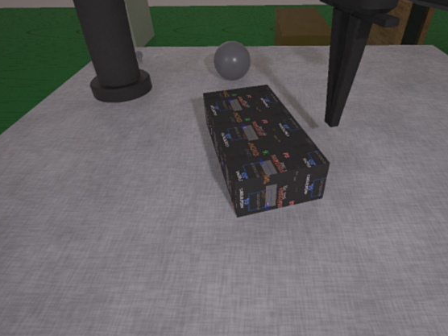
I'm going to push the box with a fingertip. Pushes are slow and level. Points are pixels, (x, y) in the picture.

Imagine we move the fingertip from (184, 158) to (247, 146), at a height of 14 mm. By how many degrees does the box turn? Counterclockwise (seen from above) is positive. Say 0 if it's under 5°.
0
